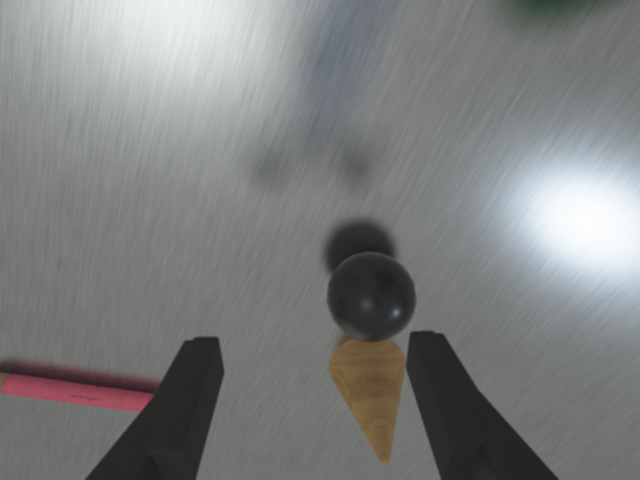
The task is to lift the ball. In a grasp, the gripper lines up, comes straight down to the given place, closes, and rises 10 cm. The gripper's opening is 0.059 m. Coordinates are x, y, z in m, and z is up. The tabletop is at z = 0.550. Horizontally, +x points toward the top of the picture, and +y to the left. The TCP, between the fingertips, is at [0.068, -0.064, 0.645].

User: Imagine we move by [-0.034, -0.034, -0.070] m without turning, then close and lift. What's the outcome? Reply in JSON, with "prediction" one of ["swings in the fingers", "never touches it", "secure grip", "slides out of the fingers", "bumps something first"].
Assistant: {"prediction": "secure grip"}
